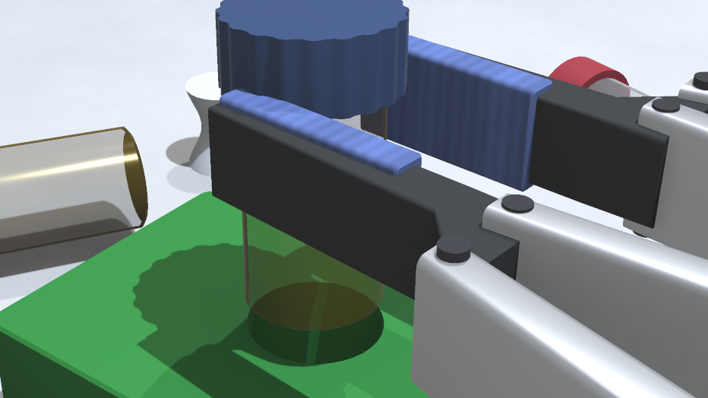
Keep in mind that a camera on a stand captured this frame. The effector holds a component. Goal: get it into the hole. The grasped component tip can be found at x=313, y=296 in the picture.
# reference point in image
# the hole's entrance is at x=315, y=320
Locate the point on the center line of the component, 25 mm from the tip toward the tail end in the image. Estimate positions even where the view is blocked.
x=313, y=183

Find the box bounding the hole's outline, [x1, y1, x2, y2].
[247, 281, 383, 363]

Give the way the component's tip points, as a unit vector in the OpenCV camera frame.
[0.00, 0.89, 0.45]

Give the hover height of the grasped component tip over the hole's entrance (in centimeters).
0.77

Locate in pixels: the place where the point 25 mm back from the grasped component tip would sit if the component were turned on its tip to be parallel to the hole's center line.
x=316, y=187

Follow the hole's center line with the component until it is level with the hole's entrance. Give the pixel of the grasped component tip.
x=313, y=327

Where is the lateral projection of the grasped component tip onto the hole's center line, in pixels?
x=316, y=289

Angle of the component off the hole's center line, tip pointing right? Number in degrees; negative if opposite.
1

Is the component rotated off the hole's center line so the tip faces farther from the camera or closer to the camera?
Closer

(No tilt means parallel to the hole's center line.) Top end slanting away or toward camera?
away

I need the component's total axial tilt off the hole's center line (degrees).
4
